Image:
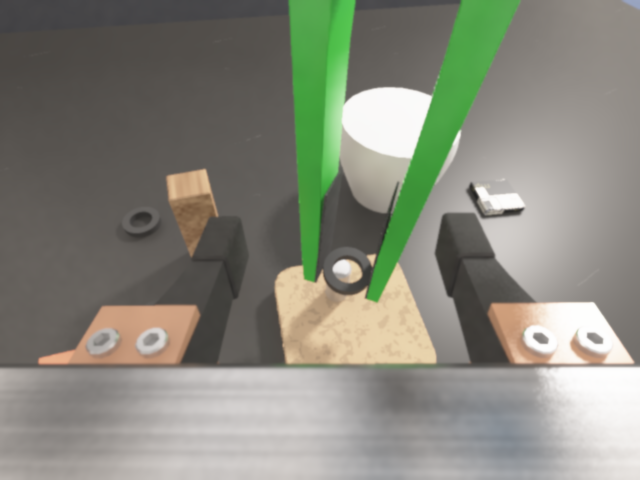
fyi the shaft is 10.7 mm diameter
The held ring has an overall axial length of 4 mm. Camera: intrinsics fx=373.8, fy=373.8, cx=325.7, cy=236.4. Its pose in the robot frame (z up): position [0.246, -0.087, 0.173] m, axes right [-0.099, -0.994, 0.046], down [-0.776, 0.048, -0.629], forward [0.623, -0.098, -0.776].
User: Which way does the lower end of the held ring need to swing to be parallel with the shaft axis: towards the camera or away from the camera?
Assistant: Towards

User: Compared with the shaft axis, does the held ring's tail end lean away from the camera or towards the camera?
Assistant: Towards
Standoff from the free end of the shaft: 5.3 mm
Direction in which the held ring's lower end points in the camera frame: [-0.08, 0.51, 0.86]

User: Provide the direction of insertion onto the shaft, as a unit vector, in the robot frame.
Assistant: [0.00, 0.00, -1.00]
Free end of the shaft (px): (339, 267)
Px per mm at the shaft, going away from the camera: 1.8
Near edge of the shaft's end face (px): (338, 275)
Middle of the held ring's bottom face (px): (346, 273)

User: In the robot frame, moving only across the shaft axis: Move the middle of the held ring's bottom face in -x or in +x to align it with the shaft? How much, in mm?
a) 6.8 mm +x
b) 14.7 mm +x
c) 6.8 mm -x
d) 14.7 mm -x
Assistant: a
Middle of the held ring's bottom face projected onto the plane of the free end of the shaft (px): (345, 279)
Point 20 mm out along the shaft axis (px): (343, 239)

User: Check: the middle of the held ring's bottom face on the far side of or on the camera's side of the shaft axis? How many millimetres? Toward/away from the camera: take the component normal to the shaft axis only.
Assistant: 6.1 mm to the camera's side
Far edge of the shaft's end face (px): (340, 259)

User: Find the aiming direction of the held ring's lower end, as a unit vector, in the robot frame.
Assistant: [0.15, 0.02, -0.99]
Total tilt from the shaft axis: 8°
